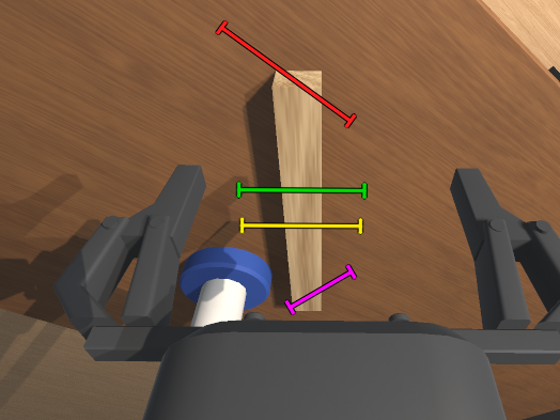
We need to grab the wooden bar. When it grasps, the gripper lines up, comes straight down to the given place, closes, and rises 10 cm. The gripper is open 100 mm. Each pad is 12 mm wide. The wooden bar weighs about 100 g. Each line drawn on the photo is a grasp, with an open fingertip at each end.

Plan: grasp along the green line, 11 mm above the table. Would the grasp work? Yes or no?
Yes
